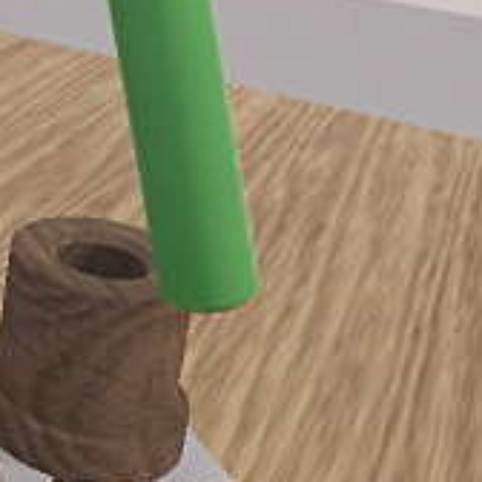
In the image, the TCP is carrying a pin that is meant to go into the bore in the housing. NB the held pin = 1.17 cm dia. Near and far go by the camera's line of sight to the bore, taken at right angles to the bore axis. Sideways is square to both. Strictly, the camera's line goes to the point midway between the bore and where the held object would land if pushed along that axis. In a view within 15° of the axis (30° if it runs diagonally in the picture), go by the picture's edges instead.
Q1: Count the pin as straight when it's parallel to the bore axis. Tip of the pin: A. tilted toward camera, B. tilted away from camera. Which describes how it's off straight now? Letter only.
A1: A
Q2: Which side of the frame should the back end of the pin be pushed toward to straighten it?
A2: Right
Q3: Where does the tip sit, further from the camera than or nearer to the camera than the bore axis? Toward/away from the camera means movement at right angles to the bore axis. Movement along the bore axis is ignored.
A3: nearer
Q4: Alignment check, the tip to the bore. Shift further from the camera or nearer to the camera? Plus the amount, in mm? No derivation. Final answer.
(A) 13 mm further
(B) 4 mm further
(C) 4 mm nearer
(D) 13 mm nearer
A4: A
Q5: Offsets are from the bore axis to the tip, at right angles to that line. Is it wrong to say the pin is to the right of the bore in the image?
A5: No
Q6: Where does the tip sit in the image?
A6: (211, 298)
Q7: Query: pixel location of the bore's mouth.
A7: (102, 254)
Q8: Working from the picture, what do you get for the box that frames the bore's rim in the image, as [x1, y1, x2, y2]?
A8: [57, 234, 148, 275]
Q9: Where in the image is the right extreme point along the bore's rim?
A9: (149, 263)
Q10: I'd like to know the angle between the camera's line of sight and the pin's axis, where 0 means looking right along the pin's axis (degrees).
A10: 67°
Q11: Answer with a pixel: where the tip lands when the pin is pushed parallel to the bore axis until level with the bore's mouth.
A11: (206, 321)
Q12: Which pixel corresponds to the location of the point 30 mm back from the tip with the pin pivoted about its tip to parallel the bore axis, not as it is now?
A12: (252, 64)
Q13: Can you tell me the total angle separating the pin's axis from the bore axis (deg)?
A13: 18°
